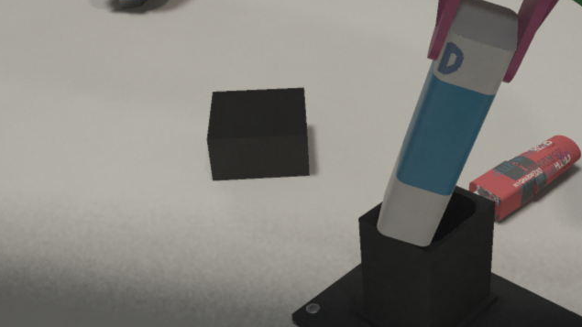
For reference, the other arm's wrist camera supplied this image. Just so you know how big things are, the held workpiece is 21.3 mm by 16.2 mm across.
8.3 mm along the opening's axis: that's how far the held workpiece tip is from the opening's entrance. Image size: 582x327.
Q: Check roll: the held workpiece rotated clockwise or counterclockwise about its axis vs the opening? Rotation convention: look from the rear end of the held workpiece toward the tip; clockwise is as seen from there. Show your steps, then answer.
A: Across its tip, its midline runs from (381, 208) to (433, 224)
Matched to the opening, that would run from (387, 199) to (427, 233)
So it's rolled about 33° counterclockwise
Answer: counterclockwise
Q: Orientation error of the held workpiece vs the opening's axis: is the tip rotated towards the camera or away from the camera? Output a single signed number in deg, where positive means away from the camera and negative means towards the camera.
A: +7
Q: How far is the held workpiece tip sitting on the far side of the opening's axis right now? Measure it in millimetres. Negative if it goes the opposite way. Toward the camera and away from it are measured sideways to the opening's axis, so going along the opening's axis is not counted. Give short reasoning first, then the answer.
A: Tip at (407, 216), opening at (427, 209)
Gap along the axis ≈ 8.3 mm
Pushed straight in, it lands at (407, 238)
Its miss has a component of 28.2 px towards the camera
Scale that way ≈ 1.94 px/mm
Offset = 28.2 / 1.94 = 14.5 mm
Answer: -14.5
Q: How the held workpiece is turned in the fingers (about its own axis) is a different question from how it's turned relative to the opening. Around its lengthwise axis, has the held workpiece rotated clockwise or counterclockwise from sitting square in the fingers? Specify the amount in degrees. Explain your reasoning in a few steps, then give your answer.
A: Across its tip, its midline runs from (381, 208) to (433, 224)
Square in the fingers, that would run from (381, 208) to (433, 224)
So it's rolled about 0°
Answer: 0°
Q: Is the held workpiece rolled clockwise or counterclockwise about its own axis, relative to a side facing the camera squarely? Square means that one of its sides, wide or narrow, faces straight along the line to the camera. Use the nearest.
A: counterclockwise
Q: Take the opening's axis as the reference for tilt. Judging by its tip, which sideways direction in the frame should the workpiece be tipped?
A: Right
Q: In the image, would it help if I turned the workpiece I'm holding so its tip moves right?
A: Yes
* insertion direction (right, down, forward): [0.05, 0.82, 0.57]
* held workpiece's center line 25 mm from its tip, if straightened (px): (405, 143)
